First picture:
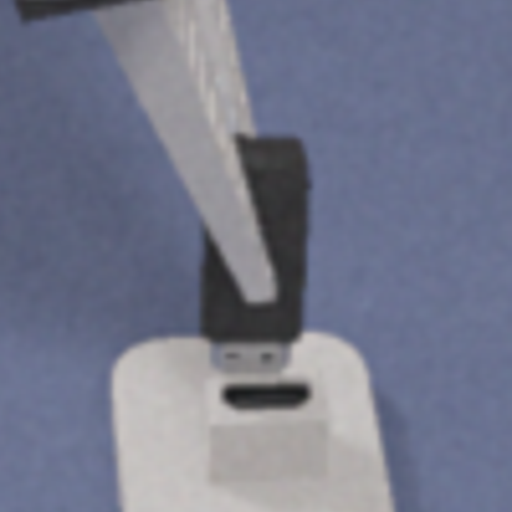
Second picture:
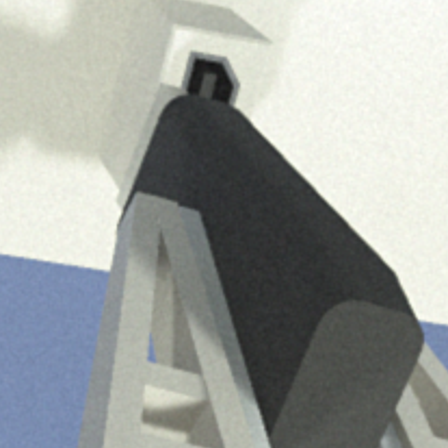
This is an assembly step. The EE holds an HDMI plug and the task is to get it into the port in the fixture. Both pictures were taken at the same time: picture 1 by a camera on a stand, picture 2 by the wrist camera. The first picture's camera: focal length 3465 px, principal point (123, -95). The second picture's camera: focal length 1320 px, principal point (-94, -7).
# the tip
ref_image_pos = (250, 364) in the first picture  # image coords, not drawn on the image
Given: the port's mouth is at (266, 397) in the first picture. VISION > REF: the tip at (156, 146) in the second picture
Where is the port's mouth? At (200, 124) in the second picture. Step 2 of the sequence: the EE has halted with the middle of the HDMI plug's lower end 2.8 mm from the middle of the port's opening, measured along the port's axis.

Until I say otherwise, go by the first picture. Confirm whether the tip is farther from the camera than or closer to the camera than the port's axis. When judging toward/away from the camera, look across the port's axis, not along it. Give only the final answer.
Farther
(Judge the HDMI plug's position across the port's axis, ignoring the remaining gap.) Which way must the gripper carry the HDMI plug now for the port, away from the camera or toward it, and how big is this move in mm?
Toward the camera, 4.7 mm.
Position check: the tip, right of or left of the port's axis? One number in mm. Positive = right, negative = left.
-3.2
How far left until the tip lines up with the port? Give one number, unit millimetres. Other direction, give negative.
-3.2
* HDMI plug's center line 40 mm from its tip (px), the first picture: (256, 195)
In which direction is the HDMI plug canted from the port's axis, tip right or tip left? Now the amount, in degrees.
Right, 1°
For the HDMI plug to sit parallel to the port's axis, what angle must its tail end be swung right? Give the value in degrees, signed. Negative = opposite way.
+1
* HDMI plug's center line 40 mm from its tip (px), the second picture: (291, 332)
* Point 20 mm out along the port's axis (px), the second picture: (263, 196)
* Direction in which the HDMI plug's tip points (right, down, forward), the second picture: [-0.08, -0.25, 0.96]
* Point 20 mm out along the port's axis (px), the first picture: (271, 314)
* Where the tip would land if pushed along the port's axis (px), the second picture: (149, 137)
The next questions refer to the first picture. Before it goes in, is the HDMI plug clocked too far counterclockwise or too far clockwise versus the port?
clockwise
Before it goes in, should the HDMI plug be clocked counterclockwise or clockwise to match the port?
counterclockwise
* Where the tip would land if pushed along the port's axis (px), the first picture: (249, 376)
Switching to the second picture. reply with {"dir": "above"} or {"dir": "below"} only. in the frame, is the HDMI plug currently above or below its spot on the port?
{"dir": "below"}
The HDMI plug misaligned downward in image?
Yes
